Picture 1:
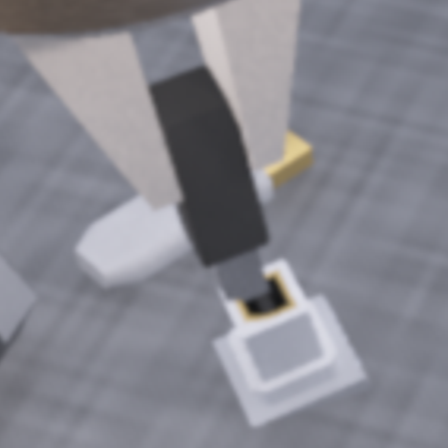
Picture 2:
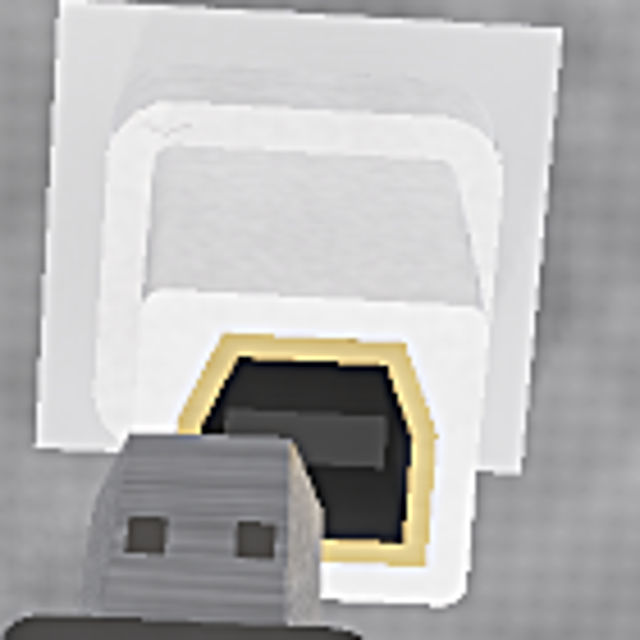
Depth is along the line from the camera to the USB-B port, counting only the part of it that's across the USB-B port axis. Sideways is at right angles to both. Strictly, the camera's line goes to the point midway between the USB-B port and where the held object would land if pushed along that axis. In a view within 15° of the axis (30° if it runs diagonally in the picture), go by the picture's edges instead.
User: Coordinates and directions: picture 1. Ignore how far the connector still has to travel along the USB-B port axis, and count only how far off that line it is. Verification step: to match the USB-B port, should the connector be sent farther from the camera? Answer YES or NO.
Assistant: YES
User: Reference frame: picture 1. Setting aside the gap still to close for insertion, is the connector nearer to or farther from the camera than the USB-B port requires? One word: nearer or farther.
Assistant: nearer
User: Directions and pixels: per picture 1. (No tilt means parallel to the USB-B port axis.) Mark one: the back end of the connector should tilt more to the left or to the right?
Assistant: left
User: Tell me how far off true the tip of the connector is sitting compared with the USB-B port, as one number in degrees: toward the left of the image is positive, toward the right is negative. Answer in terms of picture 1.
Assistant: 4.1°
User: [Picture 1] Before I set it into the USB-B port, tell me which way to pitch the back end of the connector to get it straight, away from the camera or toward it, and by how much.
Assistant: Away from the camera by 2.1°
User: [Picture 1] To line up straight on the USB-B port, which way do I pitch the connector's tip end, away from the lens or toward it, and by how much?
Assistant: Toward the lens, 2.1°
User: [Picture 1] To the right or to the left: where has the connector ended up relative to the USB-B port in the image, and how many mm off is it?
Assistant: To the left, 3 mm
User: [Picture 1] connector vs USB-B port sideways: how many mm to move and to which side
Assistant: 3 mm, right
